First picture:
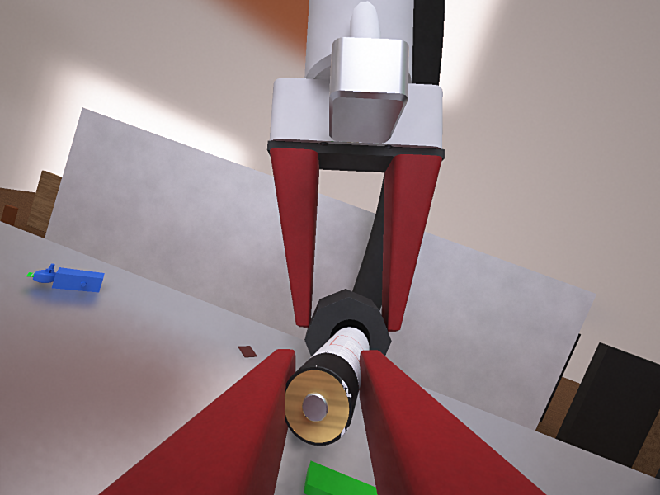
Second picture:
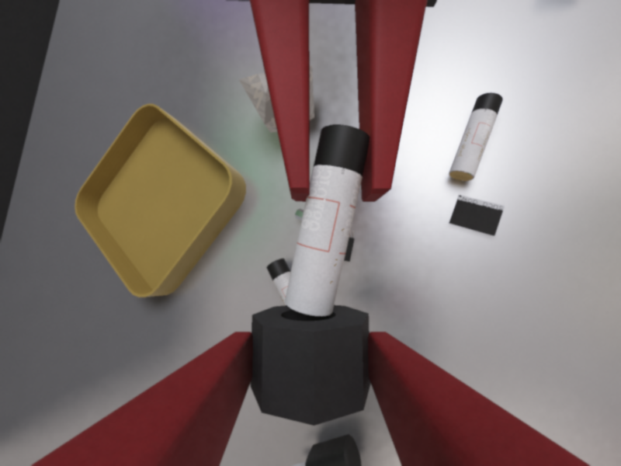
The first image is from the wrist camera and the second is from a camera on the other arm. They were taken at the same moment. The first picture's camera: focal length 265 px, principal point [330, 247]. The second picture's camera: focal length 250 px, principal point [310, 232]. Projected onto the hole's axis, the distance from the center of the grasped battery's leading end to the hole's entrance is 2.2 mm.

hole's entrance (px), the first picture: [350, 339]
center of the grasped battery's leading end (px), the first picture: [350, 346]
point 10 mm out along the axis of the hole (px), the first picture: [351, 347]
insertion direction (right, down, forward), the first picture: [0.00, -0.01, 1.00]
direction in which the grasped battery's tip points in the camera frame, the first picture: [0.20, 0.14, 0.97]
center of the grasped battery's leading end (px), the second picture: [308, 306]
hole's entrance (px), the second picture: [308, 314]
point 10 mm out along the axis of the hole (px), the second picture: [308, 286]
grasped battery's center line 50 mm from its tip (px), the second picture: [336, 175]
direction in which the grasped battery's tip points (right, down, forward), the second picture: [-0.21, 0.98, 0.04]
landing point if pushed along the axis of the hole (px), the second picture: [308, 312]
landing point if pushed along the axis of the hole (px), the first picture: [349, 344]

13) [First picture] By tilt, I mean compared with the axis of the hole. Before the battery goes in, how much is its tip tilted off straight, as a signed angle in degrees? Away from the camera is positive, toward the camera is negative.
+10.9°

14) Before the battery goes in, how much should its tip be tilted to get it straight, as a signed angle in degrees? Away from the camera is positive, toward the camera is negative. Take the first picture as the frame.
-10.9°
